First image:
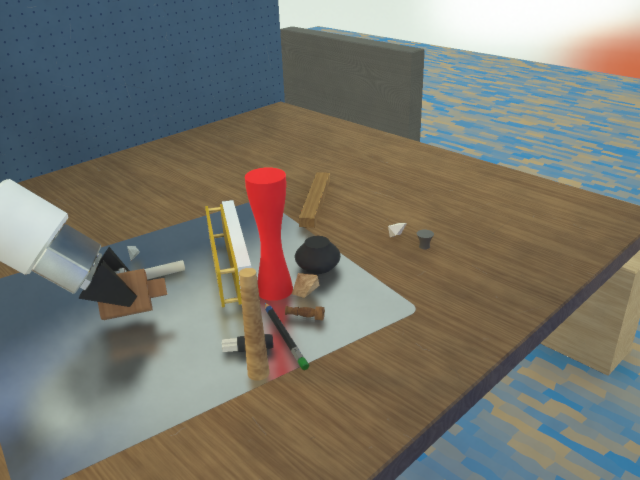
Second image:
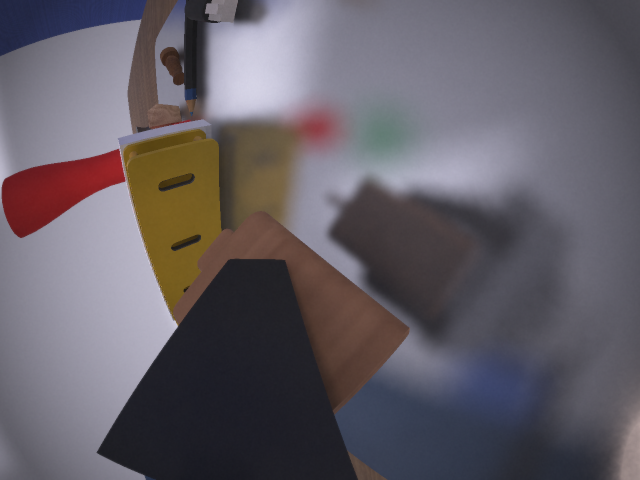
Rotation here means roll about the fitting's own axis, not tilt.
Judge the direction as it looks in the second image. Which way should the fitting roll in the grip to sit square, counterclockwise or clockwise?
clockwise
